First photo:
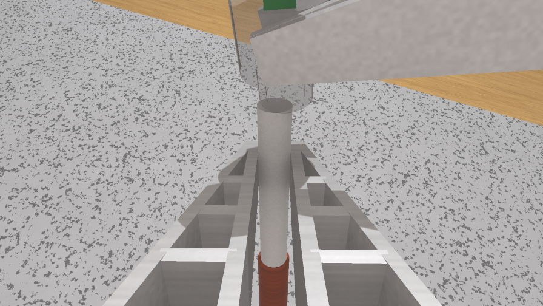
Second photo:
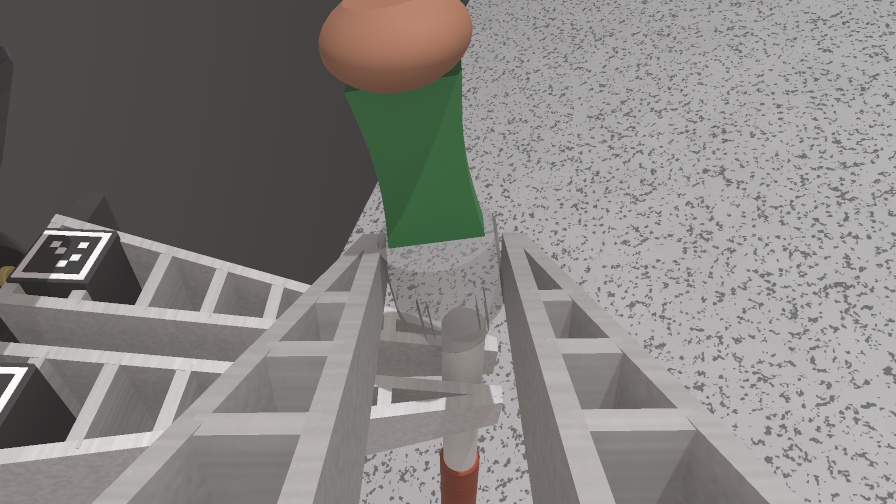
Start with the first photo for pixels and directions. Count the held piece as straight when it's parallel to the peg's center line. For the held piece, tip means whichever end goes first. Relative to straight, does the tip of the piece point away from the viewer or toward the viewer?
away
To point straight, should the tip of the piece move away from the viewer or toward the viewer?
toward
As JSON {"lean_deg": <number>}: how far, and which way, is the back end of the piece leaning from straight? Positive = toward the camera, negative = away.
{"lean_deg": 9}
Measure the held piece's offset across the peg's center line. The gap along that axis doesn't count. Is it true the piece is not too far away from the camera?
Yes
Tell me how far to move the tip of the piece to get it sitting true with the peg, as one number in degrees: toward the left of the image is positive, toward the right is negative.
5°
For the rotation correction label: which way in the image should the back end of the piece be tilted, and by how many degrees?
Right, 5°
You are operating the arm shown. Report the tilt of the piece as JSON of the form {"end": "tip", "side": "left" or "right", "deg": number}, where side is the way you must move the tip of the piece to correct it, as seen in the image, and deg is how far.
{"end": "tip", "side": "left", "deg": 5}
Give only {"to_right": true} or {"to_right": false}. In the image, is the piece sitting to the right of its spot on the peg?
{"to_right": true}
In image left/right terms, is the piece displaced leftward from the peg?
No
